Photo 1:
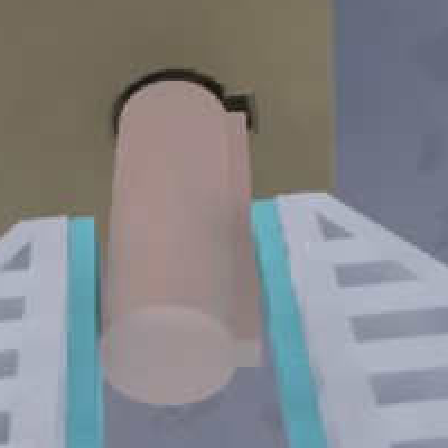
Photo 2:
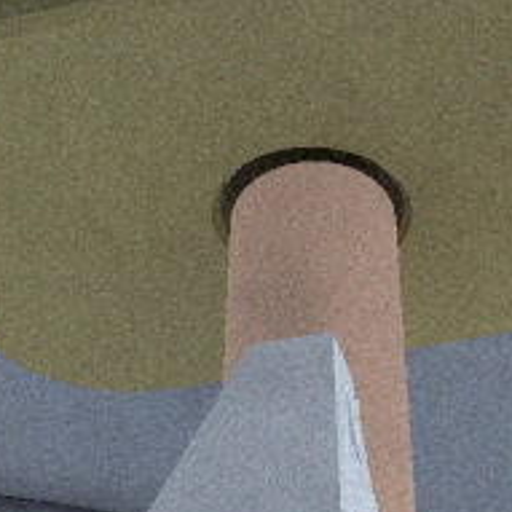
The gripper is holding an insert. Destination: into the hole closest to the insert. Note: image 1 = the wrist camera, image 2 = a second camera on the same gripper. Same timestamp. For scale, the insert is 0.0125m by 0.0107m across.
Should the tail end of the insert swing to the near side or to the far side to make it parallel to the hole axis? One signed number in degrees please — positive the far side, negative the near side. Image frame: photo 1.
3

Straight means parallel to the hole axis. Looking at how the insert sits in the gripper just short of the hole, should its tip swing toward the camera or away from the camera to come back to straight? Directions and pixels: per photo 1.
Its tip should swing 3° toward the camera.

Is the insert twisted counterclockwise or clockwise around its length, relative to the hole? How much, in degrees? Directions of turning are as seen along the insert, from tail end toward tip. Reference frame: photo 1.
2 degrees clockwise

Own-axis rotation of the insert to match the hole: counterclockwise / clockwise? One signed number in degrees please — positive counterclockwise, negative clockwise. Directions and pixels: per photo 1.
2

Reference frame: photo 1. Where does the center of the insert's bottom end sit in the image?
(174, 127)

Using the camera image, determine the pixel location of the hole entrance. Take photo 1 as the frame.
(173, 124)

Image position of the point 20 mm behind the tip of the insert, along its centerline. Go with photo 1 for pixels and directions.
(170, 259)

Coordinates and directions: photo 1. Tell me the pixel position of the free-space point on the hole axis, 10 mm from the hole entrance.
(180, 187)

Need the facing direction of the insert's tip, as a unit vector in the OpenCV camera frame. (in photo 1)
[0.00, -0.62, 0.78]

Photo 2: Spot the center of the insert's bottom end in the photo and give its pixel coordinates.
(313, 223)

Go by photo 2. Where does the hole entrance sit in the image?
(311, 215)

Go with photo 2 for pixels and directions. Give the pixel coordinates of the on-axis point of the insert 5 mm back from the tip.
(313, 286)

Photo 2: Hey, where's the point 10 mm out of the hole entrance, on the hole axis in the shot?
(308, 356)

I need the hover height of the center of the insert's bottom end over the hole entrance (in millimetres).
0.6

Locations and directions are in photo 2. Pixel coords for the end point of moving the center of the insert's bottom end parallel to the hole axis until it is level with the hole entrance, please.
(313, 214)

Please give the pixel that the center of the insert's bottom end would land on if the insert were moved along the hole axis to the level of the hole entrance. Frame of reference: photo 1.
(173, 123)
